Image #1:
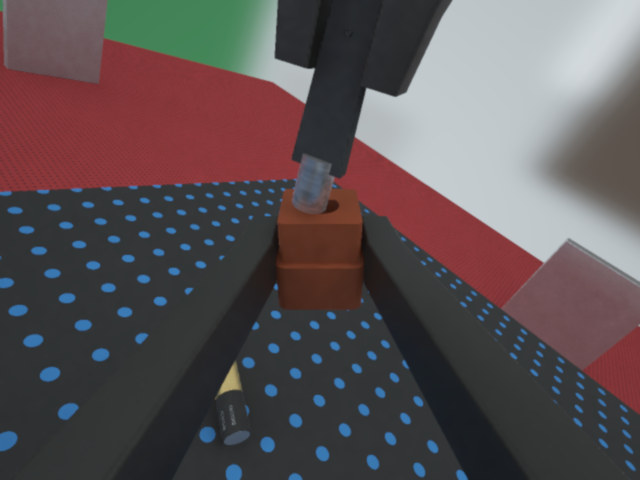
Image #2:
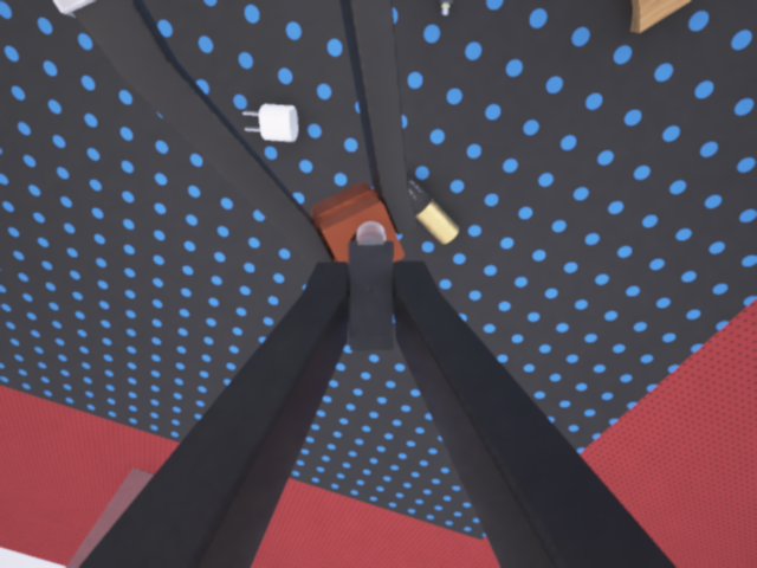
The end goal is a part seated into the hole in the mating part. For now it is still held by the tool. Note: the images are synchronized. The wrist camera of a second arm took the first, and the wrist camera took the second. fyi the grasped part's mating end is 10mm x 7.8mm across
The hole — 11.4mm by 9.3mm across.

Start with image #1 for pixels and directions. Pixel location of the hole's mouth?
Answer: (319, 204)

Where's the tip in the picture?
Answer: (308, 205)

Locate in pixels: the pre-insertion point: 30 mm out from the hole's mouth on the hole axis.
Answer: (319, 96)

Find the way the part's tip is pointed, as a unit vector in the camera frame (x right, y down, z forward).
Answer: [-0.24, 0.82, 0.53]

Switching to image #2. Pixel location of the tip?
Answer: (371, 234)

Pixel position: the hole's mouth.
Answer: (365, 244)

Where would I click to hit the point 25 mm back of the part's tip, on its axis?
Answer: (371, 266)

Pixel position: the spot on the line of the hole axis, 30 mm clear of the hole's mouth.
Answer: (387, 277)

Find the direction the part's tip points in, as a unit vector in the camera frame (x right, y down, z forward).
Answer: [-0.02, -0.49, 0.87]

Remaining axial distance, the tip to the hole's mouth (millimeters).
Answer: 1.2 mm

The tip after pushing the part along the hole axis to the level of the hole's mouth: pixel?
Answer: (370, 233)

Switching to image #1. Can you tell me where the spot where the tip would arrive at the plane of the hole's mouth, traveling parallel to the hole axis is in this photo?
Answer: (308, 209)

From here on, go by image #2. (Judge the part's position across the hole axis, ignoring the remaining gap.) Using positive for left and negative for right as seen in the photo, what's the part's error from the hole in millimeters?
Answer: -1.8 mm

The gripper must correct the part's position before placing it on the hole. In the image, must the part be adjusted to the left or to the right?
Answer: To the left

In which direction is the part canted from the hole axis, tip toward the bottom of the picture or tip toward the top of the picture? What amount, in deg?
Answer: up, 4 degrees

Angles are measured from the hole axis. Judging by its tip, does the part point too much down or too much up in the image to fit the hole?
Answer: up

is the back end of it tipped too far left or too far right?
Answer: left

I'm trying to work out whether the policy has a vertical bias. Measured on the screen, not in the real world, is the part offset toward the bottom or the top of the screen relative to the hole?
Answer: Top

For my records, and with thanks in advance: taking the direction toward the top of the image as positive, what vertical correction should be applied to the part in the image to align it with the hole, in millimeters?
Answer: -4.0 mm

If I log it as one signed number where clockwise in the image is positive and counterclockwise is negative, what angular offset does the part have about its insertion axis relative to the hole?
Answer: 22°

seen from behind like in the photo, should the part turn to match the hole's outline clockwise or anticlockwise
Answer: anticlockwise

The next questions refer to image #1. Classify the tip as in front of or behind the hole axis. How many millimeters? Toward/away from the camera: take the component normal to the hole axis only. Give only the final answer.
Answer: in front, 2.9 mm

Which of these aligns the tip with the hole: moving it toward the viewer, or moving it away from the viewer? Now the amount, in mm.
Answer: away, 2.9 mm

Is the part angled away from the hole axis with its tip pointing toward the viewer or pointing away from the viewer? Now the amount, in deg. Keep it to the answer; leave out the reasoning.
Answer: away, 1 degree
